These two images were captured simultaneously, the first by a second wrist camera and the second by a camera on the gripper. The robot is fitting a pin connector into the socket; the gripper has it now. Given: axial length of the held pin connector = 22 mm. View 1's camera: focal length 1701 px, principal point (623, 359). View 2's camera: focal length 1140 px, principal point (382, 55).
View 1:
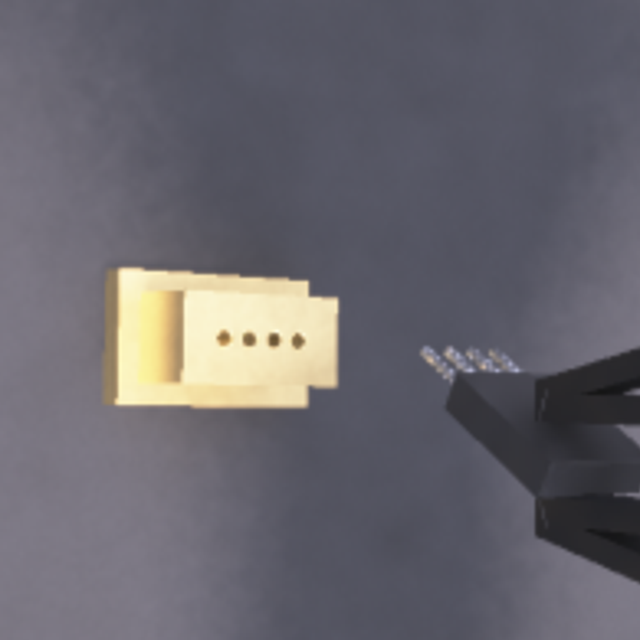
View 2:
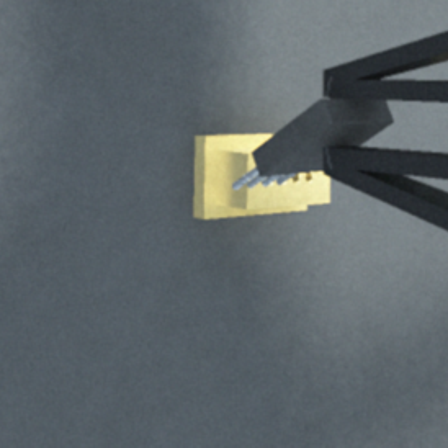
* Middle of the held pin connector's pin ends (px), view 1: (460, 352)
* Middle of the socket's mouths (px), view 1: (262, 339)
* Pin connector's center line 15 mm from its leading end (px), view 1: (551, 436)
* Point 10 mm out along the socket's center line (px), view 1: (327, 338)
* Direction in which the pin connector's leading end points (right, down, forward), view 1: [-0.58, -0.49, 0.65]
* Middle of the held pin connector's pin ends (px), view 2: (257, 184)
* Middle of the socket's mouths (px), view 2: (289, 178)
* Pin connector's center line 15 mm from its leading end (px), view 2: (325, 134)
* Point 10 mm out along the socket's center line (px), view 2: (334, 184)
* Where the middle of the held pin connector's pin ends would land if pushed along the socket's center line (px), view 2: (211, 178)
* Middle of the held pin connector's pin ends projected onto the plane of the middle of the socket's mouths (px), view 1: (391, 352)

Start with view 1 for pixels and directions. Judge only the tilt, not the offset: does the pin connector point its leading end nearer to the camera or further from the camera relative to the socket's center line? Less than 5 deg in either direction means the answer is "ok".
ok

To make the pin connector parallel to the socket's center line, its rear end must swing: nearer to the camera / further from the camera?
Further

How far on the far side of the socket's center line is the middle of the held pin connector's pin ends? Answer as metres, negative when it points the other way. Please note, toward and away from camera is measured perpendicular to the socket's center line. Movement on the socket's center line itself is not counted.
0.014

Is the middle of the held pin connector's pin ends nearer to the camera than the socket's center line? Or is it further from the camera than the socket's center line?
Further

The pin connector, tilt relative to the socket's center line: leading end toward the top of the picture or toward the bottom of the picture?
Up

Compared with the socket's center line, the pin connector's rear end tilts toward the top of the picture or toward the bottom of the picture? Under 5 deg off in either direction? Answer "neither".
Down

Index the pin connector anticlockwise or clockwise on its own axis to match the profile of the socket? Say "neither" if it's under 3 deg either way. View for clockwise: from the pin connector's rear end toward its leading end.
neither

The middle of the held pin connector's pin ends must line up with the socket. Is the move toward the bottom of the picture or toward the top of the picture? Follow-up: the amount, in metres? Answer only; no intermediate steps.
0.001 m up

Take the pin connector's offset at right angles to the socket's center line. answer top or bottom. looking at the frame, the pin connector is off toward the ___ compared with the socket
bottom
